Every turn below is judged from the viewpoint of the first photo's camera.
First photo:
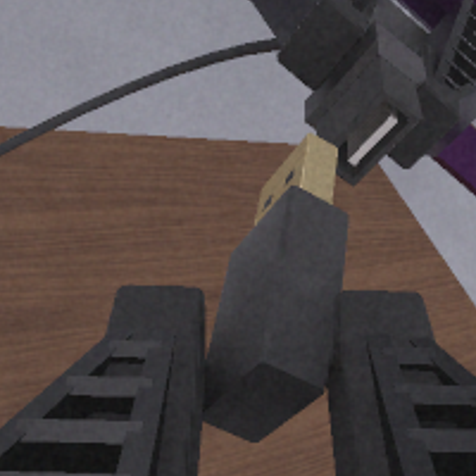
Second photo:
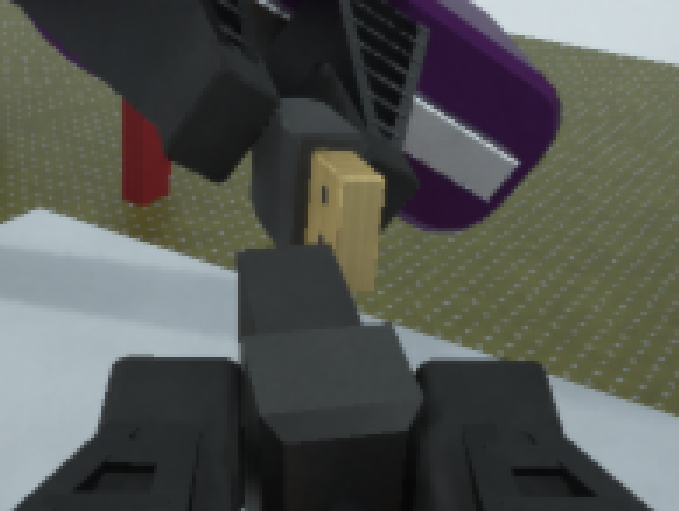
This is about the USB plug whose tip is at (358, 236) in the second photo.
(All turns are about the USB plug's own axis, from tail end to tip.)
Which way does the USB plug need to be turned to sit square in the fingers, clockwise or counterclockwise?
Counterclockwise
